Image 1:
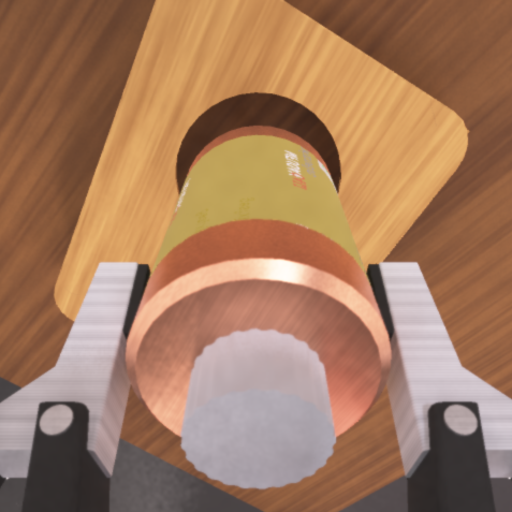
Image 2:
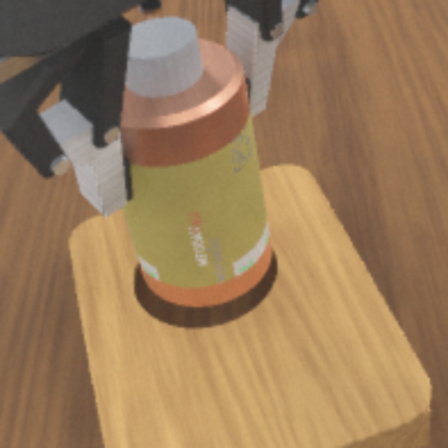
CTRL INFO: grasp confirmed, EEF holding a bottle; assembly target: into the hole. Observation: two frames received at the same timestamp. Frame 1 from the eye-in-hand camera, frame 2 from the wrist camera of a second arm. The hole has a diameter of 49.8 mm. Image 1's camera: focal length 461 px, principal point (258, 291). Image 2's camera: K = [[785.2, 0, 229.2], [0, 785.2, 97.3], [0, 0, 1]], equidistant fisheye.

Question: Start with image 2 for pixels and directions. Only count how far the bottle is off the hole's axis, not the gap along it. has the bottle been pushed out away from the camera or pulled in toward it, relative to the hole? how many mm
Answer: pulled in toward the camera, 2 mm

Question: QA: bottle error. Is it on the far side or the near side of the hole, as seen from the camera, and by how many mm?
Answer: Near side, 2 mm

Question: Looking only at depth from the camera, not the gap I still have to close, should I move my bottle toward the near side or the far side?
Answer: Toward the far side.

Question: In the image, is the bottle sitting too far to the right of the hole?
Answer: Yes
